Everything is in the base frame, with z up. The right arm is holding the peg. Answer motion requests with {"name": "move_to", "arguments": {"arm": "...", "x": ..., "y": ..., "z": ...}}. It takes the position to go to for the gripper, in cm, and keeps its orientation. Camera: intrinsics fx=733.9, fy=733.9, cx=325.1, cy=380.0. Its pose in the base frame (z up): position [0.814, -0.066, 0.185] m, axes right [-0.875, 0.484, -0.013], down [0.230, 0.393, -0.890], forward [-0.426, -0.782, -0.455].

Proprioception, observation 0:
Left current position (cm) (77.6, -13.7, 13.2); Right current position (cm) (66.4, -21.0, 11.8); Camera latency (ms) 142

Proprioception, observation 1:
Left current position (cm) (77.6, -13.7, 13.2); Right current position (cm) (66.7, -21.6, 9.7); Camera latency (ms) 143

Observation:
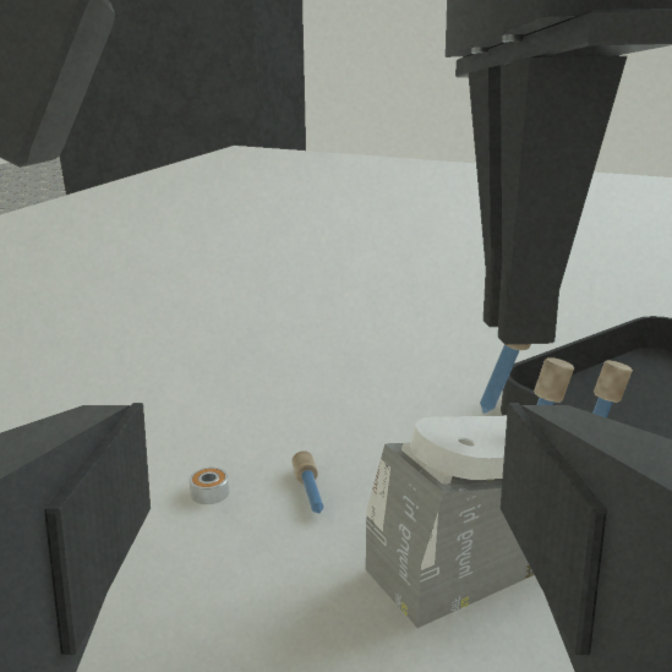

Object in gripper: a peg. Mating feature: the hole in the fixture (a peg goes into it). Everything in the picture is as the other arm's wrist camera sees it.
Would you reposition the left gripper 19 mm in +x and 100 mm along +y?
{"name": "move_to", "arguments": {"arm": "left", "x": 79.5, "y": -3.7, "z": 13.2}}
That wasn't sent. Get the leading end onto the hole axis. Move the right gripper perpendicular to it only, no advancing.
{"name": "move_to", "arguments": {"arm": "right", "x": 67.1, "y": -21.6, "z": 9.8}}
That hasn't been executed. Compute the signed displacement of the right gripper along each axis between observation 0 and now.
(0.3, -0.6, -2.1)
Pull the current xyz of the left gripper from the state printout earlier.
(77.6, -13.7, 13.2)
